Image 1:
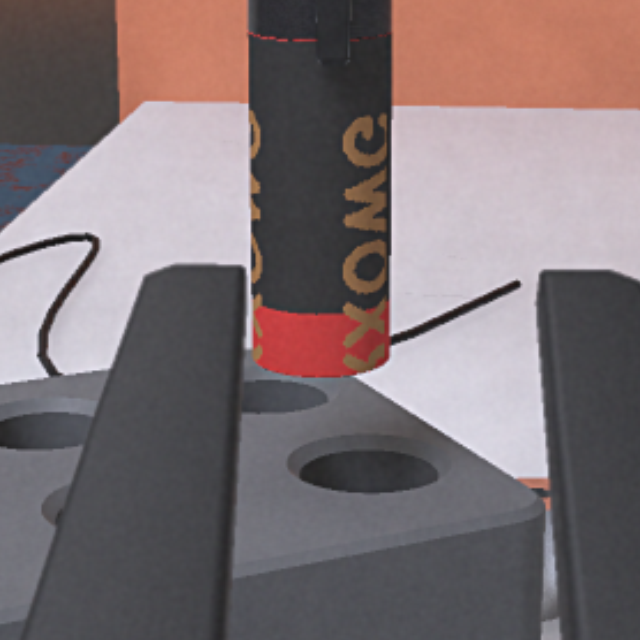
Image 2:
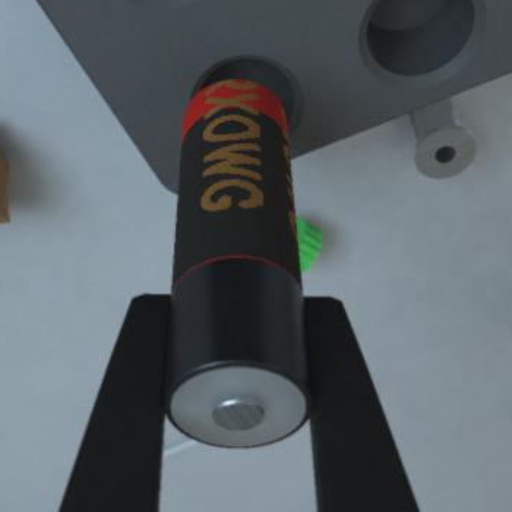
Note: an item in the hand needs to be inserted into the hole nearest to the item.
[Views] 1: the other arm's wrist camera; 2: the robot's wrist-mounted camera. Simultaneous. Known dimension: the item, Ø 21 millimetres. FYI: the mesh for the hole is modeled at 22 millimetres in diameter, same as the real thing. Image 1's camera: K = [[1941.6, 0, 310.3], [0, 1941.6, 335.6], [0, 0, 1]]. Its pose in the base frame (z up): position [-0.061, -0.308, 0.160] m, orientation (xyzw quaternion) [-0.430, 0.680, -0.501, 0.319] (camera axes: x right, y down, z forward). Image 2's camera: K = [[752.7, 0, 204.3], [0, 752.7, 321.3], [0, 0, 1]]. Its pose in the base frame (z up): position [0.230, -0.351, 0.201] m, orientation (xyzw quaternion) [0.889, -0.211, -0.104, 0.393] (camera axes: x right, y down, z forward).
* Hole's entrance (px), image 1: (369, 462)
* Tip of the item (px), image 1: (321, 357)
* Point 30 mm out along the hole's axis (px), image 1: (369, 277)
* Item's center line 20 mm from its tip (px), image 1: (320, 230)
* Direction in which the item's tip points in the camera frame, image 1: [0.00, 0.96, 0.30]
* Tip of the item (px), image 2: (234, 125)
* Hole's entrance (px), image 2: (246, 108)
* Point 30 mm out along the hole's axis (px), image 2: (249, 191)
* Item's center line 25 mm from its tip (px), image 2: (235, 204)
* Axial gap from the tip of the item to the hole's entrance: 18.2 mm
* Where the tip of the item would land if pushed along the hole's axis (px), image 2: (234, 78)
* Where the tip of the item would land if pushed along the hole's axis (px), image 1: (321, 469)
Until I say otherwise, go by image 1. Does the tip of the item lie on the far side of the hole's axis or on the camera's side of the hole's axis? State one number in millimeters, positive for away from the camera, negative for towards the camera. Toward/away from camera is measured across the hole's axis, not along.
-2.9
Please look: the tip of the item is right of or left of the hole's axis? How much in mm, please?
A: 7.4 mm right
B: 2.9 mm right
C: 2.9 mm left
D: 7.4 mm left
D
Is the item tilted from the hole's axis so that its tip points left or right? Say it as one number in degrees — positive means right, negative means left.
0
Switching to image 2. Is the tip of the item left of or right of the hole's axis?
Left
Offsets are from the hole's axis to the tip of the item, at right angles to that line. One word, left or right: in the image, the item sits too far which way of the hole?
left
